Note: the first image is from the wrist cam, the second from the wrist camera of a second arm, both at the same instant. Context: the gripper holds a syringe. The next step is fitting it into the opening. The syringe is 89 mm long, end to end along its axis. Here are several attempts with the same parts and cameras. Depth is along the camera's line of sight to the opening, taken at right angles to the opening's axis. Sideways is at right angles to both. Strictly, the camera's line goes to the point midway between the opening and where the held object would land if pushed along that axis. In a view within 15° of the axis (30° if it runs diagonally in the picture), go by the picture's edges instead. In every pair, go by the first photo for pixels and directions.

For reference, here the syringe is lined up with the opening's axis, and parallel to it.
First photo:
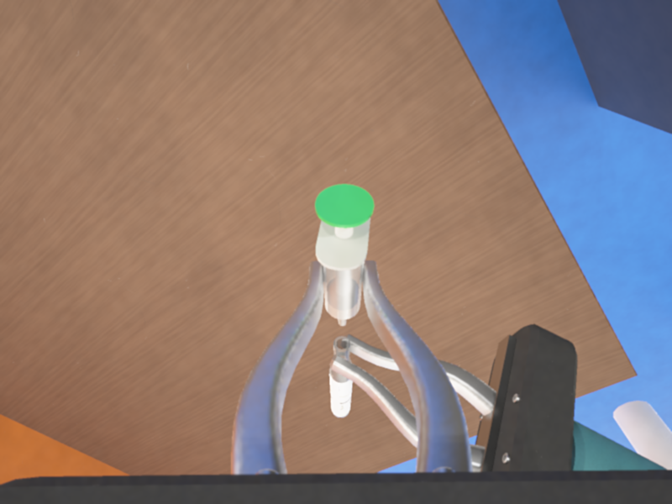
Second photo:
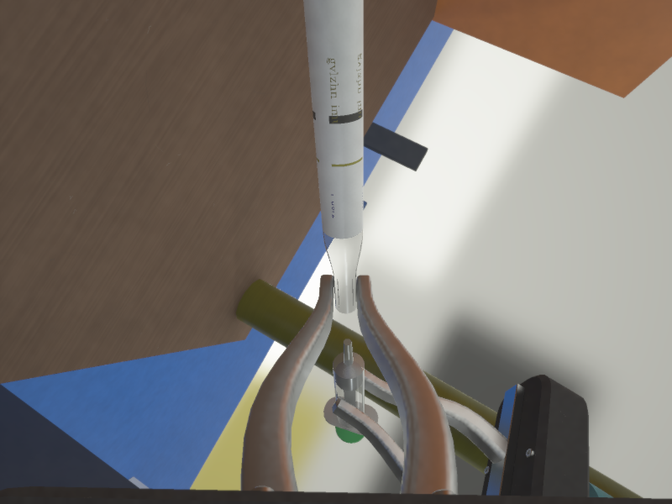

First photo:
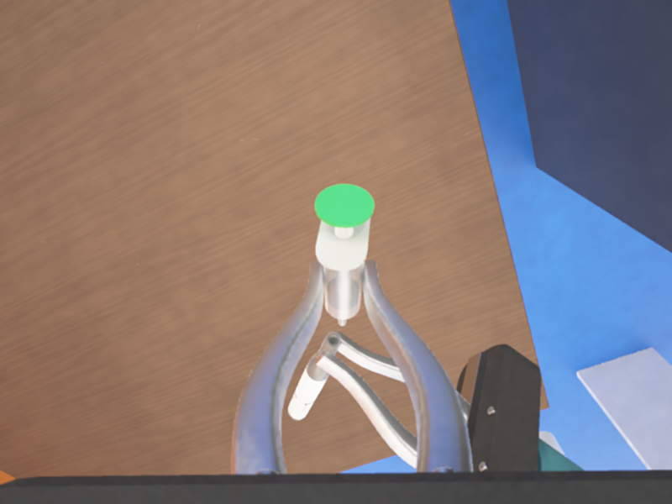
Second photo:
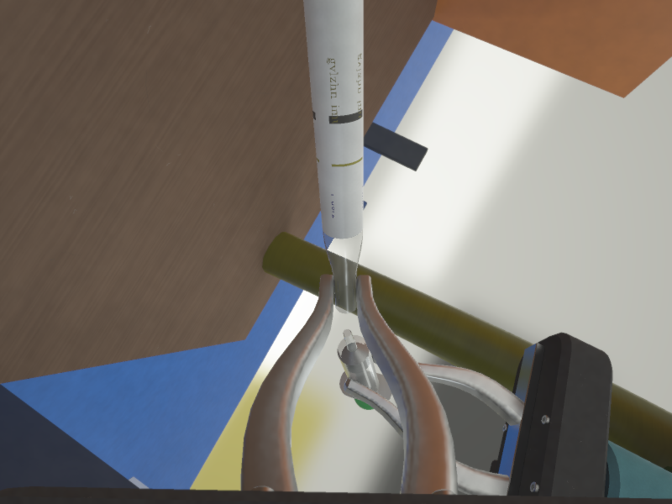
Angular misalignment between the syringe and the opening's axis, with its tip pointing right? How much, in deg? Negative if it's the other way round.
12
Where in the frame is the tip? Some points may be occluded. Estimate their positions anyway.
(342, 322)
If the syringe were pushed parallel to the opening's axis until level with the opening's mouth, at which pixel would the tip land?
(333, 339)
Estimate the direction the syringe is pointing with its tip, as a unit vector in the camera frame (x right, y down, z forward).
[0.00, 0.63, 0.78]
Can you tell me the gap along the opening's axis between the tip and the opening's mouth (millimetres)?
19.7 mm

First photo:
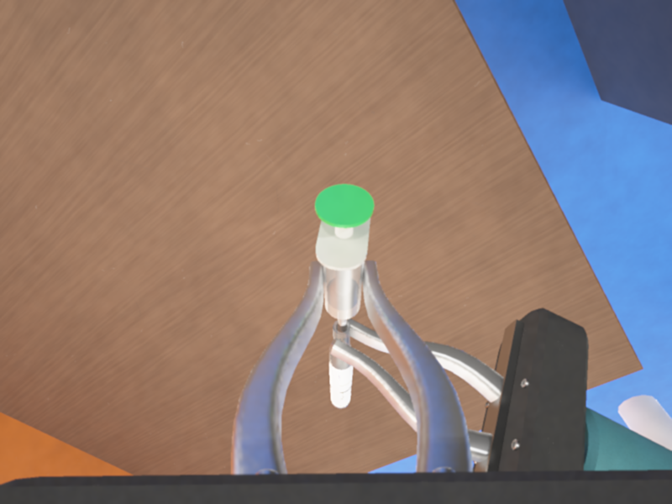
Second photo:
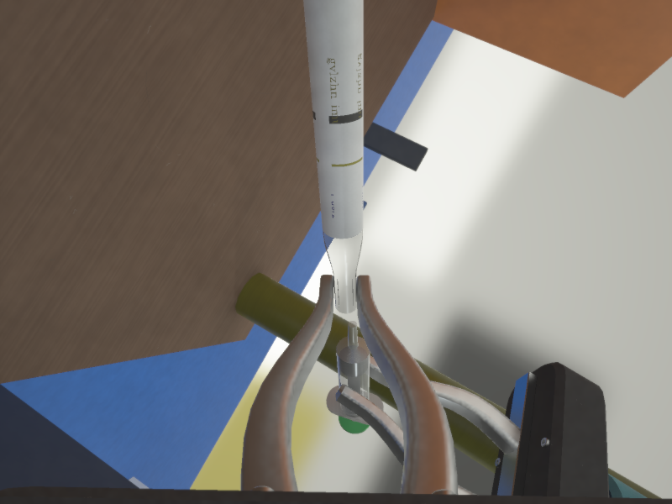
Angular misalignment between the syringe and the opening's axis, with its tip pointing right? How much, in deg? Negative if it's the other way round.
0
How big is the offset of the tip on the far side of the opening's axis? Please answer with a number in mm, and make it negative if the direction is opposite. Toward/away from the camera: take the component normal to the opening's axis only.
-3.1
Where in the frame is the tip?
(342, 322)
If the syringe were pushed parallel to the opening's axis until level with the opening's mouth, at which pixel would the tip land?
(342, 332)
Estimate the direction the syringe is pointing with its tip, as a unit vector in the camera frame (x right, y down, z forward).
[0.00, 0.63, 0.78]
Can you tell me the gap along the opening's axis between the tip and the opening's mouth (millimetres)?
11.4 mm

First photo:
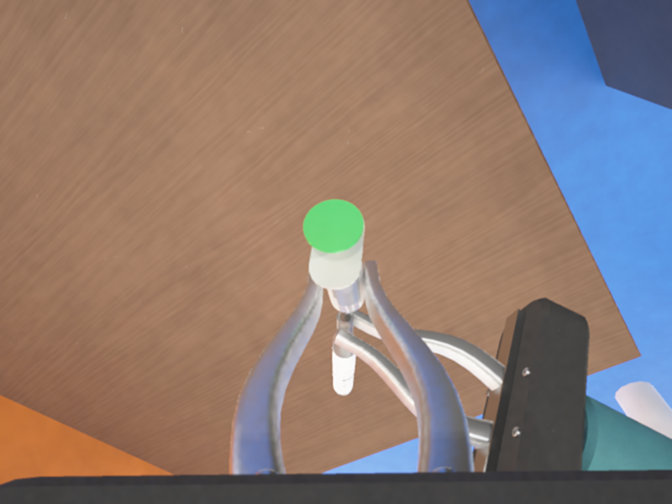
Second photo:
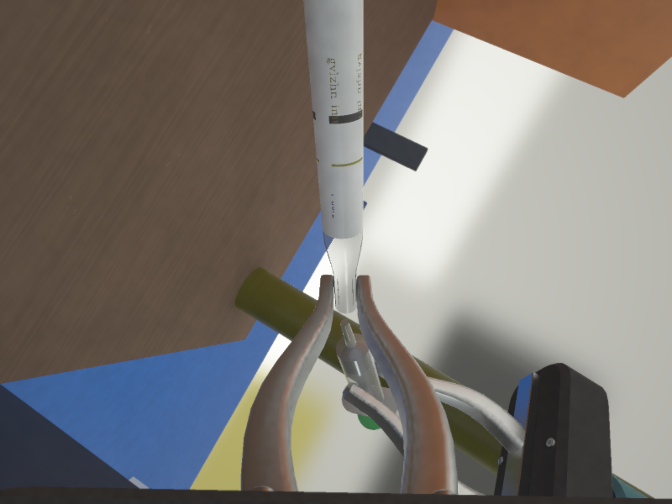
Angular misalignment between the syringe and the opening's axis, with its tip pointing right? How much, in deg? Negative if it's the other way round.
5
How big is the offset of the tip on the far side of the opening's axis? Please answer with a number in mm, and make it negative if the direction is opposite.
0.2
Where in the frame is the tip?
(350, 308)
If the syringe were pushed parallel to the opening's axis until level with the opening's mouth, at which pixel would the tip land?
(349, 316)
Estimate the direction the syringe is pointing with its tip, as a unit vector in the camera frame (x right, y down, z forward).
[0.10, 0.46, 0.88]
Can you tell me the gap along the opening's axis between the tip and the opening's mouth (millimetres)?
9.7 mm
